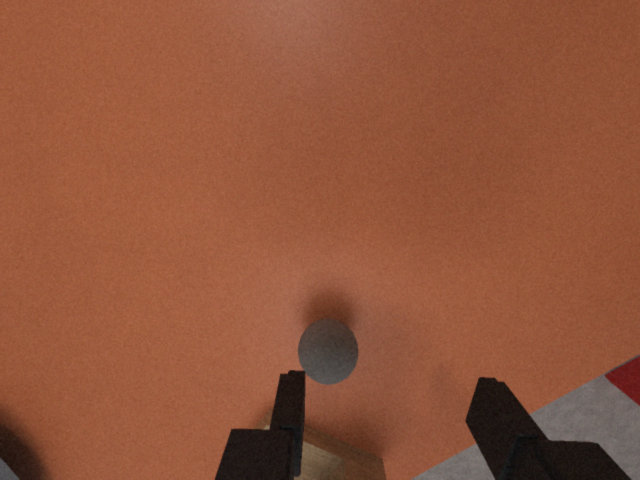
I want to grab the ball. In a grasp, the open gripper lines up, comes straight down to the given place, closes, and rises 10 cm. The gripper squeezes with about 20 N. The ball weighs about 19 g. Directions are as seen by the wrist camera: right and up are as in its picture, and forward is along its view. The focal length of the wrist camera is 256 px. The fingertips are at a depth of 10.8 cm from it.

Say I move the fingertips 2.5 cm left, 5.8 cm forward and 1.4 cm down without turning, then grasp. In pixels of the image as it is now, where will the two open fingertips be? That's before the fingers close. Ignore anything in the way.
(272, 360) and (380, 364)

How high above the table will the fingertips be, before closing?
2.3 cm

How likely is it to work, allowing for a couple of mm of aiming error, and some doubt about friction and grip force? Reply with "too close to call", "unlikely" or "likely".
likely
